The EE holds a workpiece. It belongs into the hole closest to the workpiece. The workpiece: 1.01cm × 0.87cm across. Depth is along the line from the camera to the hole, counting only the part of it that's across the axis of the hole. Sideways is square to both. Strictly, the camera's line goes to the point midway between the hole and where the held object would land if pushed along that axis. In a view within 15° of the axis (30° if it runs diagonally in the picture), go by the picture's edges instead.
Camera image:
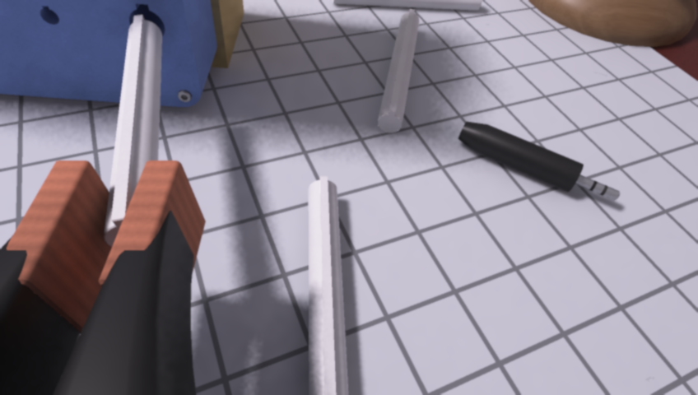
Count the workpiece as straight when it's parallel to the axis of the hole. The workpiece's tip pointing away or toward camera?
away
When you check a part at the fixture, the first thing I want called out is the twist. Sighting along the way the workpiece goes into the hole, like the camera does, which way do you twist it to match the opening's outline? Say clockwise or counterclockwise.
clockwise
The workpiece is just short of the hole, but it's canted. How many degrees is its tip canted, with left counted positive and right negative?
+10°
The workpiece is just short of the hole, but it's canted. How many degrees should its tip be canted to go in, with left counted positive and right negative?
-10°
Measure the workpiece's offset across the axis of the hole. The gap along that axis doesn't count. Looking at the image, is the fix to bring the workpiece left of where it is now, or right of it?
The fix is to bring it left.
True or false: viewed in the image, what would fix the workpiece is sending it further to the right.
False
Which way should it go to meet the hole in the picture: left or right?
Left
